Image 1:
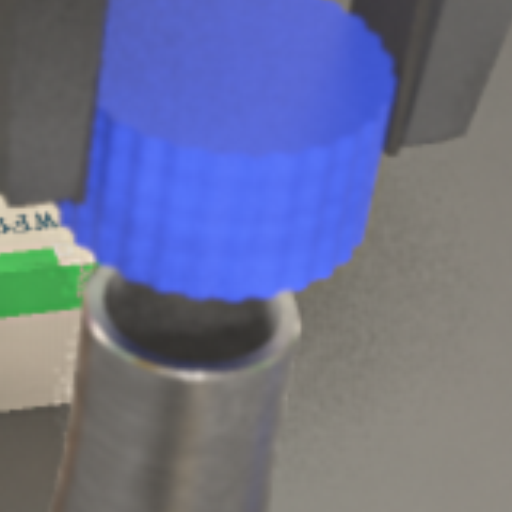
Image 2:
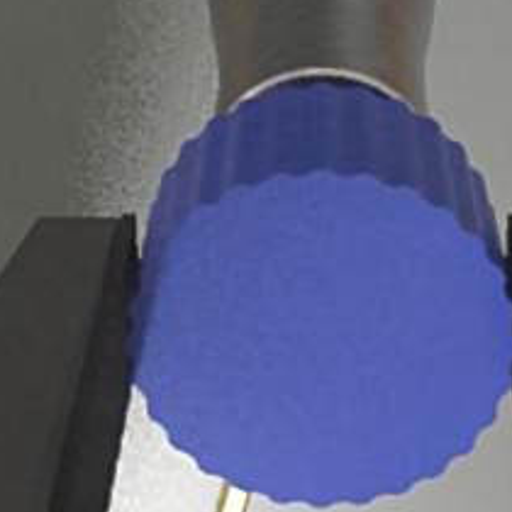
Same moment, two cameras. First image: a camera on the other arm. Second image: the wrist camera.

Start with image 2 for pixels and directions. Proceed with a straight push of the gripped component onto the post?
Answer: Yes. It's lined up and straight, so slide it straight on.
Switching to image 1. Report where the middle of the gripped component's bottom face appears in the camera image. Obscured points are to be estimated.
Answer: (208, 200)
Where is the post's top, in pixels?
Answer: (192, 304)
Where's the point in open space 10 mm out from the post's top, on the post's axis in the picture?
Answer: (207, 206)
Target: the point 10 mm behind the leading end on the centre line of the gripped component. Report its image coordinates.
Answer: (224, 95)
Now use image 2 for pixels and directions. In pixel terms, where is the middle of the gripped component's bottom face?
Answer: (321, 243)
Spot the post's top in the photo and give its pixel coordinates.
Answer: (321, 176)
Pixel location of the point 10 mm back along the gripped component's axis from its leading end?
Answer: (321, 319)
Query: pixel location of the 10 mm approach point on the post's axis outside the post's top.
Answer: (321, 239)
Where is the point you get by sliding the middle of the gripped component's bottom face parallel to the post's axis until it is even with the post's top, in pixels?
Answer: (321, 176)
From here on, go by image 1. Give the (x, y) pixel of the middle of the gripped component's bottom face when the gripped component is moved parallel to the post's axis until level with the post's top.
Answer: (192, 304)
